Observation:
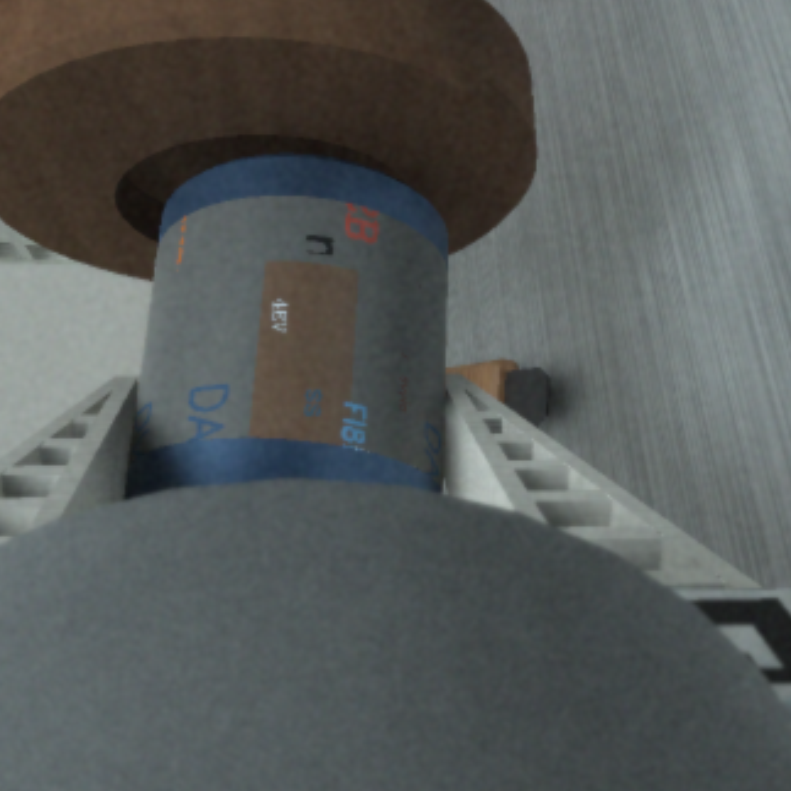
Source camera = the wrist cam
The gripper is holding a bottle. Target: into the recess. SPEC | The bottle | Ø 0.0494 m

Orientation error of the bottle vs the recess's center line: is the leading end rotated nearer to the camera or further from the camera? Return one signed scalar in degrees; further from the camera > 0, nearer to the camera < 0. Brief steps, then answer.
Leading end at (306, 229)
30 mm back along its center line: (293, 389)
If it were straight, that would be at (308, 396)
The difference has a component of 5.2 px nearer to the camera
At about 1.56 px/mm, that's 5.2 / 1.56 = 3.3 mm
Its rear end leans asin(3.3 / 30) = 6° that way, so its leading end points further from the camera
Answer: 6
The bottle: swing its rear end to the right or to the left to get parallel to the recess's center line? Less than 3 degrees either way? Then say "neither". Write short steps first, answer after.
Leading end at (306, 229)
30 mm back along its center line: (293, 389)
If it were straight, that would be at (308, 396)
The difference has a component of 15.4 px to the left
At about 6.05 px/mm, that's 15.4 / 6.05 = 2.5 mm
Its rear end leans asin(2.5 / 30) = 5° that way, so its leading end points to the right
Answer: Right
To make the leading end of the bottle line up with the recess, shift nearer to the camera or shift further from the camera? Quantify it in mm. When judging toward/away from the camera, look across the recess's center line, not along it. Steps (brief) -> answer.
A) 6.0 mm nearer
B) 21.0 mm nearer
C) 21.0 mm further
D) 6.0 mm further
Leading end at (306, 229), recess at (264, 207)
Gap along the axis ≈ 6.9 mm
Pushed straight in, it lands at (306, 193)
Its miss has a component of 14.7 px nearer to the camera
Scale that way ≈ 2.45 px/mm
Offset = 14.7 / 2.45 = 6.0 mm
Answer: D
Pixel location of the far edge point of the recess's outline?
(267, 263)
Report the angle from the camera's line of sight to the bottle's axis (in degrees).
60 degrees
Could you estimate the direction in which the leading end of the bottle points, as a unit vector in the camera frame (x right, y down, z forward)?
[0.06, -0.93, 0.36]
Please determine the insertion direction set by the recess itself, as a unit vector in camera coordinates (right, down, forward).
[-0.02, -0.97, 0.25]
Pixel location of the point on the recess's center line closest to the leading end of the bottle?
(264, 243)
